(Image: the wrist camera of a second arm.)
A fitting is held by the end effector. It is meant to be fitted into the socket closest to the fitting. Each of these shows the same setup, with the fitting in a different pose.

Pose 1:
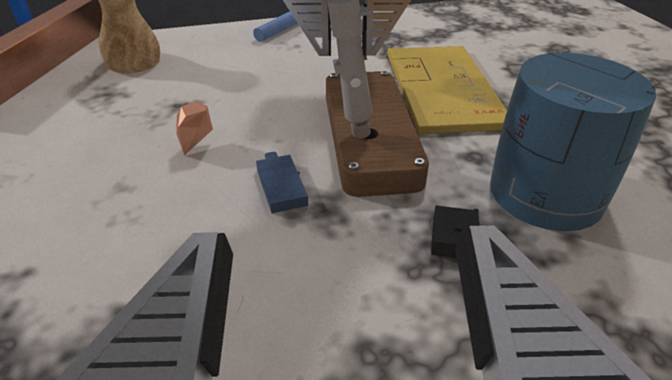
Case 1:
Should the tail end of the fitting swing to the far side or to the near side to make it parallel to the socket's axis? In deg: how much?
far side, 1 degree

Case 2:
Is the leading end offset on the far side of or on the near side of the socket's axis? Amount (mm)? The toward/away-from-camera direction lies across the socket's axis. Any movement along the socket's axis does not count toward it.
near side, 1 mm
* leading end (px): (361, 133)
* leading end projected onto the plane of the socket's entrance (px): (361, 134)
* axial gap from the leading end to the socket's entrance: 1 mm

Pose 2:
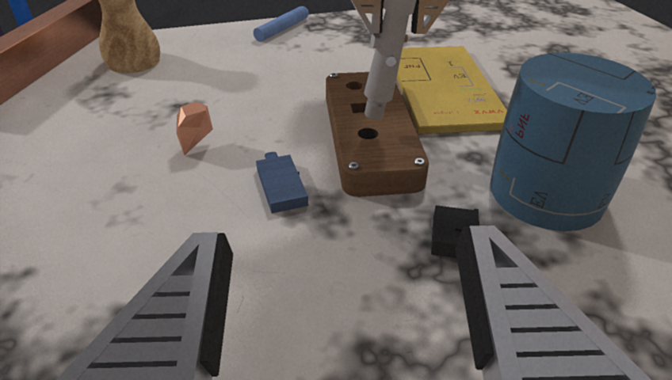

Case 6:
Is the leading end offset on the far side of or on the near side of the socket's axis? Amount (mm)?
far side, 1 mm
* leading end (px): (373, 115)
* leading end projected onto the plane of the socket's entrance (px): (372, 132)
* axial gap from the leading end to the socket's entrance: 11 mm

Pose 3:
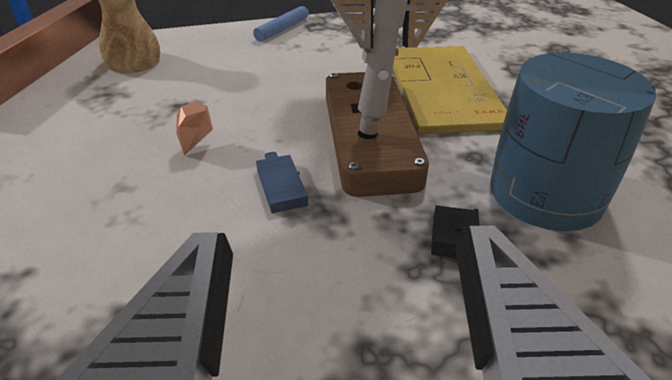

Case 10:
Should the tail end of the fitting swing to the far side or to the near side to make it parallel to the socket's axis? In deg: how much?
near side, 4 degrees

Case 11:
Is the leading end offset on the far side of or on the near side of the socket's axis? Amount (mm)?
near side, 3 mm
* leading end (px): (368, 129)
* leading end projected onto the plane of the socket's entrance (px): (368, 136)
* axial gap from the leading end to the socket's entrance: 4 mm
